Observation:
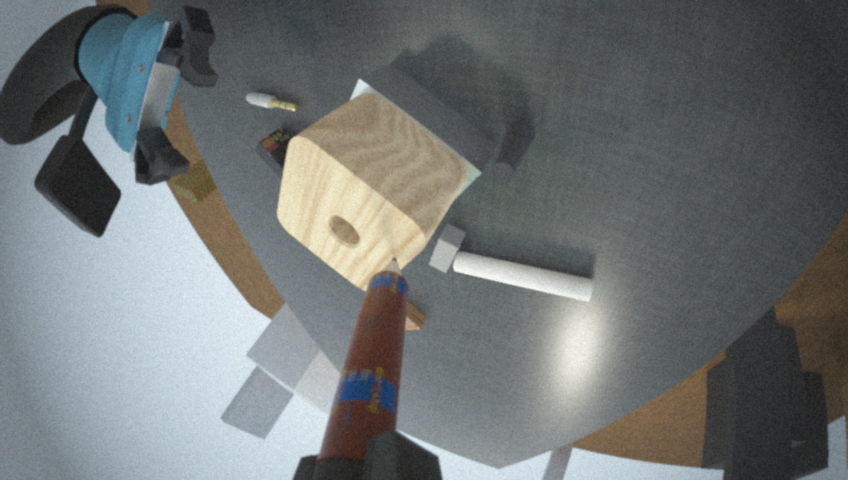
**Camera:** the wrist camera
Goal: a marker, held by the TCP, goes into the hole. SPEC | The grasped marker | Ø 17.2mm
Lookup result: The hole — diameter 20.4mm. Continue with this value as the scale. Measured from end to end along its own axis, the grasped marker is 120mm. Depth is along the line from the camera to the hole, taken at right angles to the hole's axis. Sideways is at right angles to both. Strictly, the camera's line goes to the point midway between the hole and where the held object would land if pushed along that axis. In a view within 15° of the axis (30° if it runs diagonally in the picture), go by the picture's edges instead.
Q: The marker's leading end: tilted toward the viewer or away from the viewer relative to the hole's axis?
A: away
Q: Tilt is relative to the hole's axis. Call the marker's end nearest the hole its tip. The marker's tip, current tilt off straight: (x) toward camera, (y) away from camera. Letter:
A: y
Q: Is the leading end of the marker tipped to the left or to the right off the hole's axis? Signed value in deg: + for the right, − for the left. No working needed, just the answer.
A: -7
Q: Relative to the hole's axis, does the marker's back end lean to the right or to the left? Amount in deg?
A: right, 7°
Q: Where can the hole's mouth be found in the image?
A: (342, 232)
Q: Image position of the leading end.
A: (394, 258)
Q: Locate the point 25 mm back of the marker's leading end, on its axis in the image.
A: (389, 285)
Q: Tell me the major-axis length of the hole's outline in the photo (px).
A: 39 px
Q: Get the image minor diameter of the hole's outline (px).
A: 19 px
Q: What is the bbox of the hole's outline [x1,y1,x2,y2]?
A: [326, 216, 358, 246]
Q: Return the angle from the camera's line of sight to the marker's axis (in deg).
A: 27°
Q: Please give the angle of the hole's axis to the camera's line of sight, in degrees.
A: 60°
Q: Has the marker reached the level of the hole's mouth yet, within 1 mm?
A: yes
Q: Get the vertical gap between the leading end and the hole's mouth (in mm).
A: 0.6 mm
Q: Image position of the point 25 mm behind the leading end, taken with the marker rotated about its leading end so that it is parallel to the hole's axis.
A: (368, 297)
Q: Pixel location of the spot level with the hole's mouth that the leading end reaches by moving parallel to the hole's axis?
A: (395, 257)
